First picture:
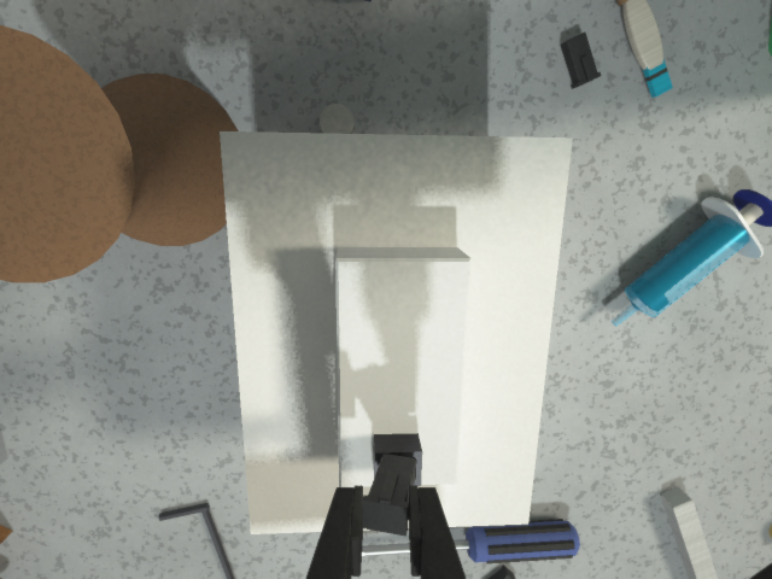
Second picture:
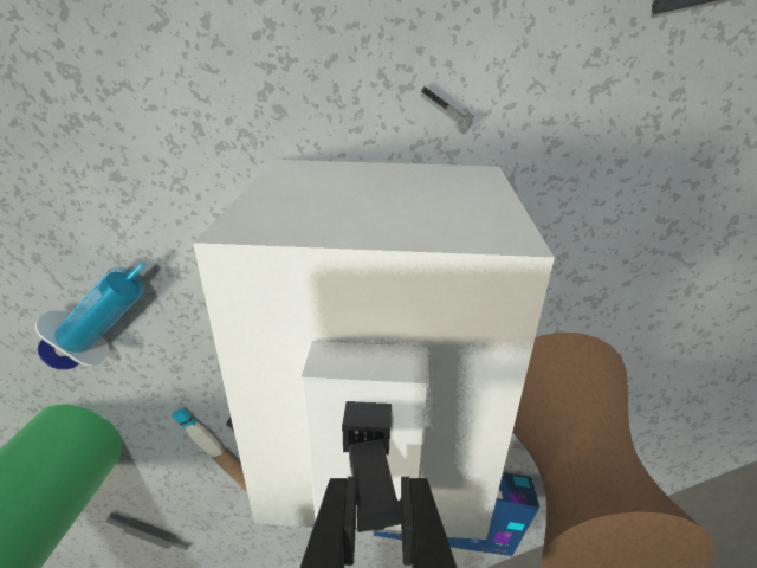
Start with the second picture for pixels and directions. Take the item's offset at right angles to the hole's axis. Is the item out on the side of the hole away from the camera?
Yes

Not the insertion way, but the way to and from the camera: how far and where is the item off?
2.0 mm too far from the camera

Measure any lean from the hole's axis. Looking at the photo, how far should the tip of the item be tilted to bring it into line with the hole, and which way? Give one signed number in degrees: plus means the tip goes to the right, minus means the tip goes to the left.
15.3°
